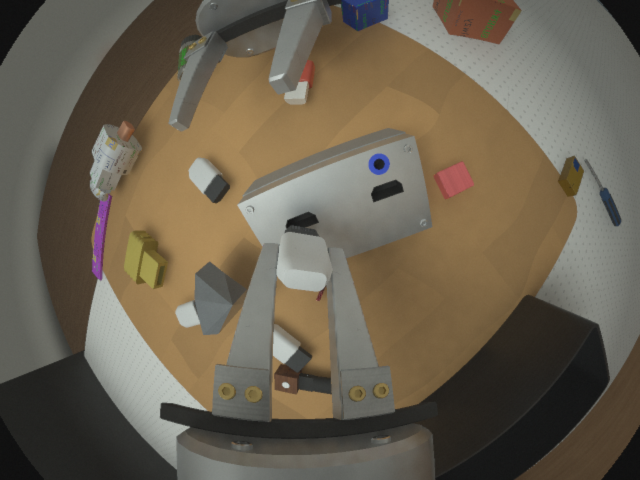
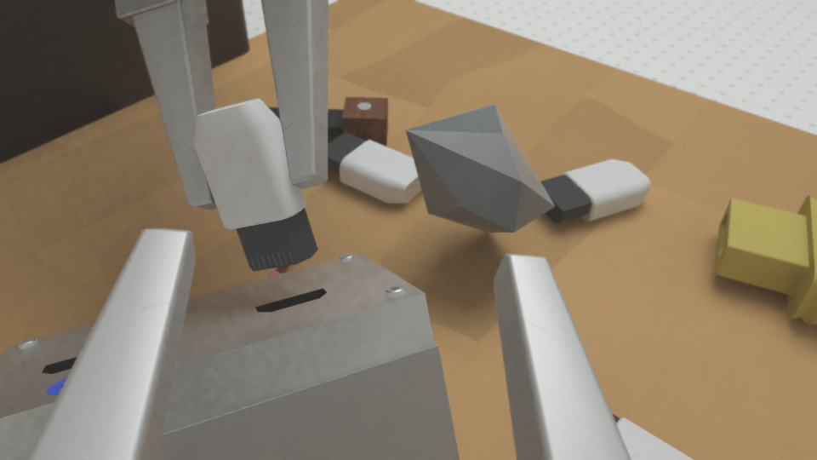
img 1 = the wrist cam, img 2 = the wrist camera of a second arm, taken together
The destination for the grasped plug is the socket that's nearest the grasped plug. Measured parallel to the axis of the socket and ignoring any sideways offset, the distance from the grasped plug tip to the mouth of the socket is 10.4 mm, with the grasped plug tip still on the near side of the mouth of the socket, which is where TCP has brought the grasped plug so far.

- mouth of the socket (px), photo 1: (300, 222)
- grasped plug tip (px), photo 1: (301, 234)
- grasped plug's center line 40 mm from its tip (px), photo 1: (305, 279)
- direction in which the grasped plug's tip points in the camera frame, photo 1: [-0.11, -0.43, 0.89]
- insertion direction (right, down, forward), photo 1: [-0.04, -0.52, 0.85]
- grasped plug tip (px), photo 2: (281, 261)
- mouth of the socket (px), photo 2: (292, 301)
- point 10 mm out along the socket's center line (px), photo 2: (283, 264)
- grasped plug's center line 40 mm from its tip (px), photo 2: (229, 110)
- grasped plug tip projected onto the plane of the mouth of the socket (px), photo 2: (290, 299)
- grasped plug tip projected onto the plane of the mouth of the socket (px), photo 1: (302, 225)
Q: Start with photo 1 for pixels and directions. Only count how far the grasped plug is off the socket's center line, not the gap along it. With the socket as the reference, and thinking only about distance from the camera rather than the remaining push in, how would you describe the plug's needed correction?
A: Closer to the camera
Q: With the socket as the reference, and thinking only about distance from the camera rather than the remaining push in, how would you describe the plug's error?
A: Further from the camera than the target
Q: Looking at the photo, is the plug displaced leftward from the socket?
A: No
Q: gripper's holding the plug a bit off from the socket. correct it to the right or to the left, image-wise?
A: to the left
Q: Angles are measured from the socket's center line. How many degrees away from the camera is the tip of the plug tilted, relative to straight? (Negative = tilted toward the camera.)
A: 6°
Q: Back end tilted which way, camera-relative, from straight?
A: Toward the camera.
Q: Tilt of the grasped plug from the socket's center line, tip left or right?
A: left
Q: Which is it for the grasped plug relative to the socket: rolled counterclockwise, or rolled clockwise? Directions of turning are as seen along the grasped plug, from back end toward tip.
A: clockwise
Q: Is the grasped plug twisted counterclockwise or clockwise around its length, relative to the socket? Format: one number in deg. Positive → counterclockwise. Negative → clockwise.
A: -35
